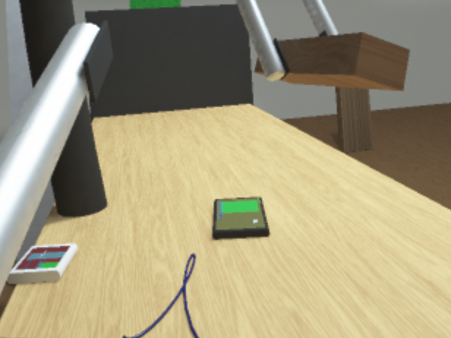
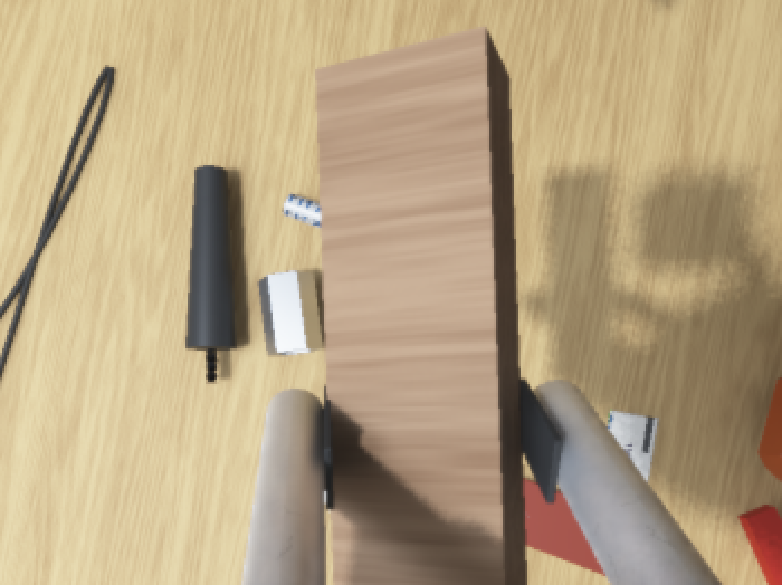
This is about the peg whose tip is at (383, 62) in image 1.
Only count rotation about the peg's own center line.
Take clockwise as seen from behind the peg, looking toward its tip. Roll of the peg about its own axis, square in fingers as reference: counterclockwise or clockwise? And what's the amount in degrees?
counterclockwise, 25°

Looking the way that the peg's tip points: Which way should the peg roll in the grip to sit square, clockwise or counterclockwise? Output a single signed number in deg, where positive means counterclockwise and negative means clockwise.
-25

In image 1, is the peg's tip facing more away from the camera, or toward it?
toward
